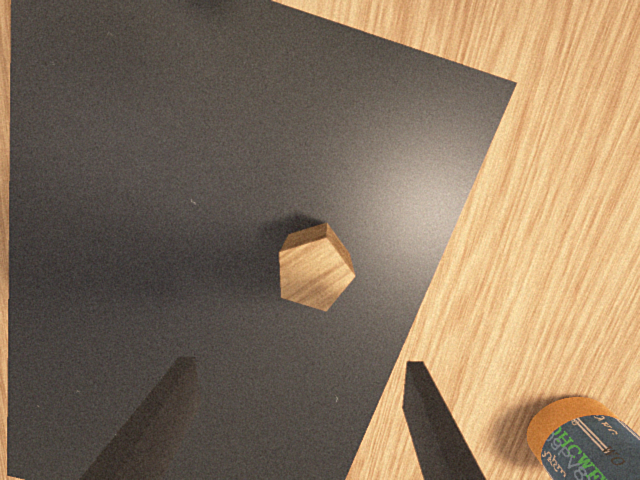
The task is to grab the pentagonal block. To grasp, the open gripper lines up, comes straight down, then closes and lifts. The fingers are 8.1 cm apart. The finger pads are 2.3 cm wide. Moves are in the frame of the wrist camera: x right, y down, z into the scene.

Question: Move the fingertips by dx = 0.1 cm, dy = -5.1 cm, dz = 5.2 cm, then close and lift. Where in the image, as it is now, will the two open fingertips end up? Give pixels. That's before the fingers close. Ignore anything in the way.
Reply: (237, 248) and (378, 250)

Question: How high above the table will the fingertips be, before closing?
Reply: 1.3 cm

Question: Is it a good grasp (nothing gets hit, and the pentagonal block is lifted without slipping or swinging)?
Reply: Yes
